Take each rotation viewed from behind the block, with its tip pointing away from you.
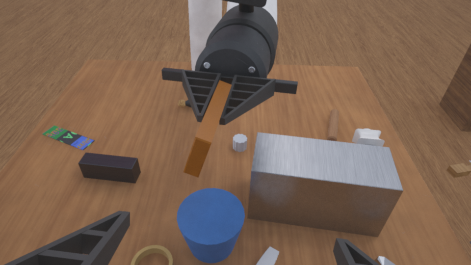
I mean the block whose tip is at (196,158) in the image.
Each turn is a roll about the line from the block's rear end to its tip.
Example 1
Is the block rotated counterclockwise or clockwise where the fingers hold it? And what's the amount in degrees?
17° counterclockwise
